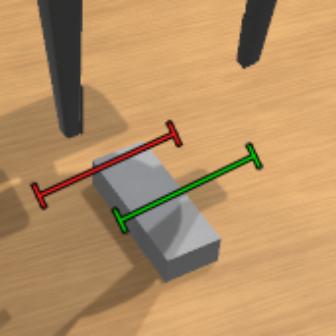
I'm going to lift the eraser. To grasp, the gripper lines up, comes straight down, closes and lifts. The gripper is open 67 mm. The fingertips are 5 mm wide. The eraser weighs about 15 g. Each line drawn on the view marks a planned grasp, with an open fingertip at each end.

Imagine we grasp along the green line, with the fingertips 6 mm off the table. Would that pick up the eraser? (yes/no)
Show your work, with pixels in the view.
Open fingertips: (120, 220) and (254, 156)
Way in: clear.
The fingers overlap it by 7 mm from their tips.
Width at the pads: 24 mm
Once gripped, the pads press on it about 5° from head-on.
Weight: about 15 g
Center of mass: (154, 209), 3 mm horizontally from the middle of where it's gripped
The pads can hold that.
Answer: yes
